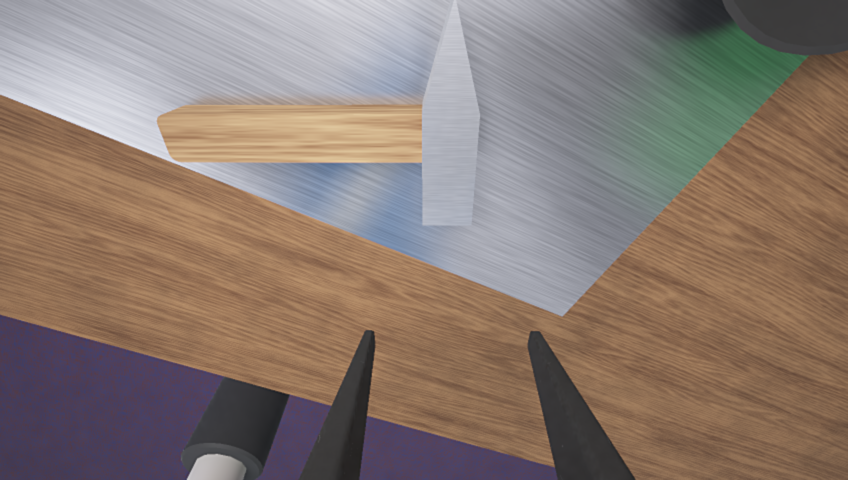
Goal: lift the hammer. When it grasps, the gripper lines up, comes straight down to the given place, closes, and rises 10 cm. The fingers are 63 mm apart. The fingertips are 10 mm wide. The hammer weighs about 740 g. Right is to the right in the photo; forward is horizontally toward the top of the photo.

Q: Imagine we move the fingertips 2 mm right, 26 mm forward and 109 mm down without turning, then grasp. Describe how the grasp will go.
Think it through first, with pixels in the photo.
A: Open fingertips: (397, 175) and (498, 175)
Their height above the table: 15 mm
Way in: clear.
The fingers overlap it by 16 mm from their tips.
Width at the pads: 30 mm
Once gripped, the pads press on it head-on.
Weight: about 740 g
Center of mass: (436, 141), 22 mm horizontally from the middle of where it's gripped
The pads can hold that.
Answer: It's held firmly, and lifts cleanly.

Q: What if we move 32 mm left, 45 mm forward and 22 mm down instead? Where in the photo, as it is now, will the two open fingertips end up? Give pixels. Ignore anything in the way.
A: (293, 214) and (451, 214)

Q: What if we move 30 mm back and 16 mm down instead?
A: (383, 356) and (511, 356)

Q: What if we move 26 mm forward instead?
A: (369, 289) and (539, 289)

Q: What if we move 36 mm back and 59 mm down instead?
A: (391, 304) and (496, 304)

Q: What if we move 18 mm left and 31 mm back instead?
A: (339, 384) and (477, 385)

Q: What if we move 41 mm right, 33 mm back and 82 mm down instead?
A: (456, 275) and (554, 276)

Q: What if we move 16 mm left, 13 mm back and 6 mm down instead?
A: (342, 347) and (483, 347)

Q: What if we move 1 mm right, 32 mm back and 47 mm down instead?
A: (390, 314) and (501, 314)
